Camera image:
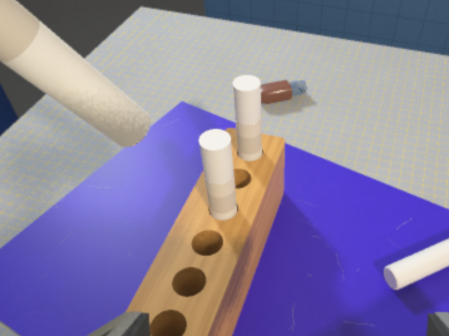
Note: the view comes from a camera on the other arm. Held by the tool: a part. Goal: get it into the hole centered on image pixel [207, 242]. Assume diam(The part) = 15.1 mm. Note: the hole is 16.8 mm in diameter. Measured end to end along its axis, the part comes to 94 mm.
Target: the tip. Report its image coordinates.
(134, 130)
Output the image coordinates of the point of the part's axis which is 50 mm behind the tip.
(7, 31)
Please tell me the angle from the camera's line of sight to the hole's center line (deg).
36 deg
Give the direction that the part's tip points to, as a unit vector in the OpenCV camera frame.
[0.41, 0.42, 0.81]
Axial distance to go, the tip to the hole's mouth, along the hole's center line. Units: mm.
91.4 mm
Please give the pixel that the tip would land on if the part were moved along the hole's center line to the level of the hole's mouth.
(175, 270)
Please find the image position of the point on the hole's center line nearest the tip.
(182, 101)
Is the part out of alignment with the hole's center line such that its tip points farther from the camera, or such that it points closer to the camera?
farther
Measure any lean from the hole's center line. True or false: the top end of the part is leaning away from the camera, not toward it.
False
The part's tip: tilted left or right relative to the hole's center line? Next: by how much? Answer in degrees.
right, 28 deg
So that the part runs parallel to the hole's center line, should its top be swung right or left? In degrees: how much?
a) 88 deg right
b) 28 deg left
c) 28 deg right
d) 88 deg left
c
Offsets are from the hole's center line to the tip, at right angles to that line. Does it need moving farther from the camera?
Yes.
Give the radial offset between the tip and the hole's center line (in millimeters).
22.2 mm
